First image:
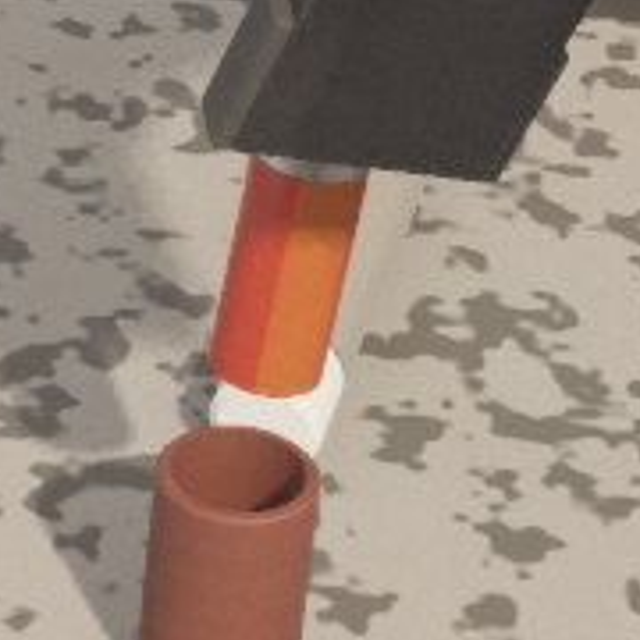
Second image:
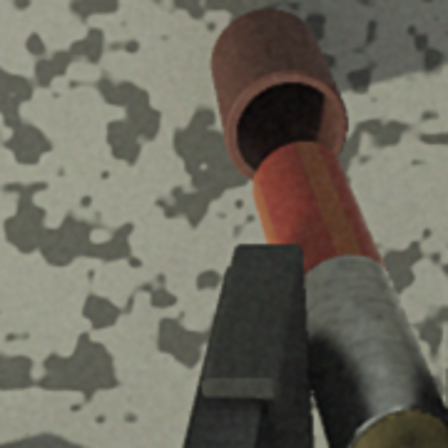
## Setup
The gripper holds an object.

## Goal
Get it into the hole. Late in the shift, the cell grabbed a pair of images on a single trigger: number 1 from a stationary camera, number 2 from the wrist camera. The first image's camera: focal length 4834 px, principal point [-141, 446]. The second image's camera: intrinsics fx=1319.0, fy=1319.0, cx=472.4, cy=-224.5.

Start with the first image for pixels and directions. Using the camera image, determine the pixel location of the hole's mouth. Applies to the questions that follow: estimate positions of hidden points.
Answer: [238, 470]

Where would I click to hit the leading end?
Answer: [264, 369]

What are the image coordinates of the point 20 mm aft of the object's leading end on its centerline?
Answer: [307, 175]

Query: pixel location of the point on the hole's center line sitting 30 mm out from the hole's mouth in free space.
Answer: [270, 195]

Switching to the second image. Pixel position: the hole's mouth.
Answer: [287, 130]

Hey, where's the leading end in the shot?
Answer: [297, 181]

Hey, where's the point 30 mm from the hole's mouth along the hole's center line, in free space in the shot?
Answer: [325, 251]

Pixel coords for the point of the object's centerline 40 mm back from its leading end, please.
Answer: [388, 428]

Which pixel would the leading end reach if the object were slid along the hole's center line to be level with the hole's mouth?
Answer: [285, 140]

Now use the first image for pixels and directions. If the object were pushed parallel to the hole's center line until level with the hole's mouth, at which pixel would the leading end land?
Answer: [252, 472]

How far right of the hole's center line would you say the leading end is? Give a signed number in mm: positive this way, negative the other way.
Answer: 1

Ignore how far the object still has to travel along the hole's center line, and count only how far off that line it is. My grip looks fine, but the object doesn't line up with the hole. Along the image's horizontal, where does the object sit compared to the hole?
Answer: To the right of it.

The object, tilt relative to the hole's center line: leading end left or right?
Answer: left

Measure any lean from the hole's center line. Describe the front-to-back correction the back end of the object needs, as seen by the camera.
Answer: Leaning toward the camera
